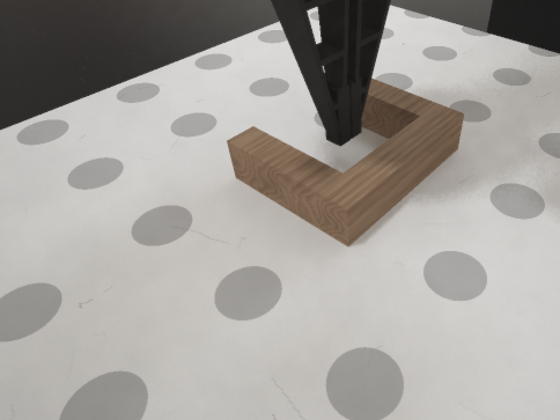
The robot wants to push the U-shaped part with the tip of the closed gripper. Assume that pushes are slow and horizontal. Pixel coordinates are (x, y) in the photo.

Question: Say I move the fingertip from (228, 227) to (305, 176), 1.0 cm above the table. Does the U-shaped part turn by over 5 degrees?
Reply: No.
